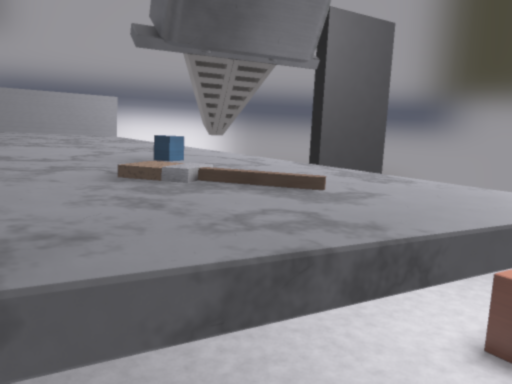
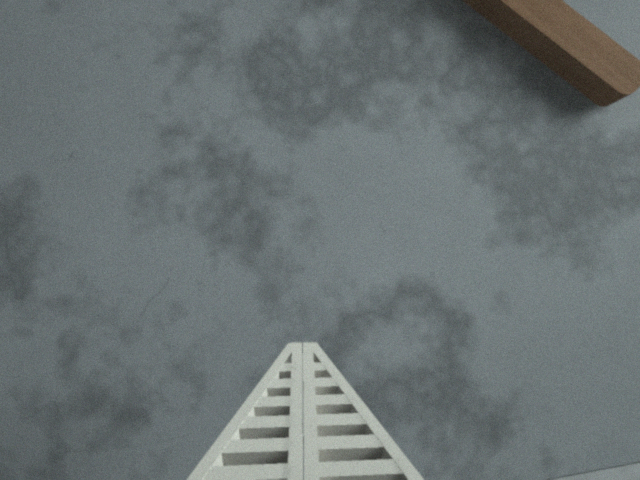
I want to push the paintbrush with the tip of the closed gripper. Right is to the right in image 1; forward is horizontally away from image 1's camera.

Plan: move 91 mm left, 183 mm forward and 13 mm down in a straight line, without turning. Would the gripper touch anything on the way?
No
